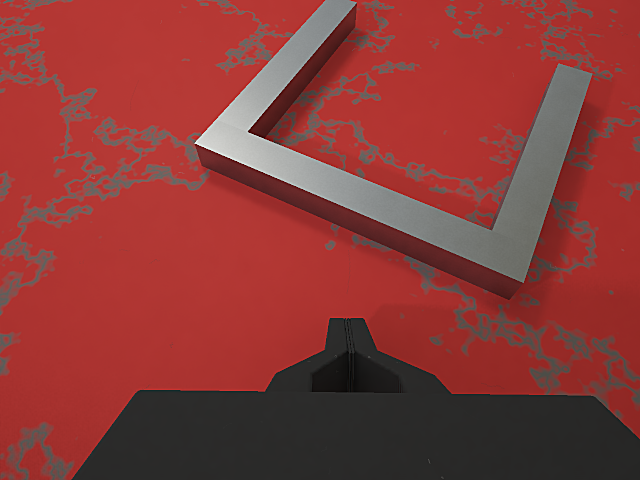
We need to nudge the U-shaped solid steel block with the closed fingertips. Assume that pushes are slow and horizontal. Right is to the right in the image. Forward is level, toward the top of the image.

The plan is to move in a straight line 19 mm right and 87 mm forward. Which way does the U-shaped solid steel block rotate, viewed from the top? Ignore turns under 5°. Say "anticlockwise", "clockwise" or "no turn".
no turn

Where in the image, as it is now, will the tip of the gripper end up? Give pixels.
[381, 164]

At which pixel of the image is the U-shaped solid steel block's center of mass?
[388, 141]

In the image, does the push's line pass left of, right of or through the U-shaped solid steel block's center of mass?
Through it

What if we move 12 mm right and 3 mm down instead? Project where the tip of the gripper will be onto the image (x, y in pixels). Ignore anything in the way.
[378, 342]
